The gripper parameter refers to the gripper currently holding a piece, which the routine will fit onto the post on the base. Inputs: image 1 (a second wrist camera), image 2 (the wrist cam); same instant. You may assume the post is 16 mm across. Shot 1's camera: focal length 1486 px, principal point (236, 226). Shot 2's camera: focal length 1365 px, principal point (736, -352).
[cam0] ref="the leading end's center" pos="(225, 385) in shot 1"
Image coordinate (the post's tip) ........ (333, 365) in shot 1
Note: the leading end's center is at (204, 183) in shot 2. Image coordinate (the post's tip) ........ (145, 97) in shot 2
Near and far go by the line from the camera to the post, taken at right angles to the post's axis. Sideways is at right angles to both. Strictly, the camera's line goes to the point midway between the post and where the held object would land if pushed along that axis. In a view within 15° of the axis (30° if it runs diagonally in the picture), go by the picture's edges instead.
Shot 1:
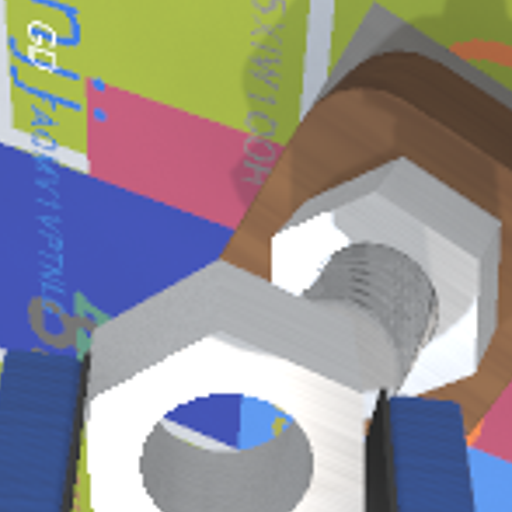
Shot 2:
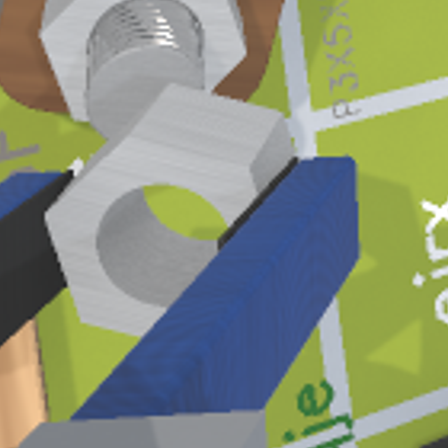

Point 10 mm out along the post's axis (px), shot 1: (306, 405)
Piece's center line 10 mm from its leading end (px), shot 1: (226, 443)
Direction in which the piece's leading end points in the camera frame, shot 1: [-0.01, -0.46, 0.89]
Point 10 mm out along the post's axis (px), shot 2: (144, 132)
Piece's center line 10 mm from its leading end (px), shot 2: (175, 228)
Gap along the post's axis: 18.5 mm
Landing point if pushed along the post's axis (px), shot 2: (200, 115)
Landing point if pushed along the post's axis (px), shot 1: (283, 312)
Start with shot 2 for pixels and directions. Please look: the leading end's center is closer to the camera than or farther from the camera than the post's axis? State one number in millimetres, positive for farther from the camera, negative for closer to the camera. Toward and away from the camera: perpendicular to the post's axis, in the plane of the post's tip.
3.9
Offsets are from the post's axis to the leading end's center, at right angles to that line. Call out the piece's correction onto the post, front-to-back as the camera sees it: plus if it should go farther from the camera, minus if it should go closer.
-3.9 mm
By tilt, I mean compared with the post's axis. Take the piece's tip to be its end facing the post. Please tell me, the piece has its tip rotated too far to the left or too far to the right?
Too far to the right.
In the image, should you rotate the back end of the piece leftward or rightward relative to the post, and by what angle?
Rightward, 21.4°
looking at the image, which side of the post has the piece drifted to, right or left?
right
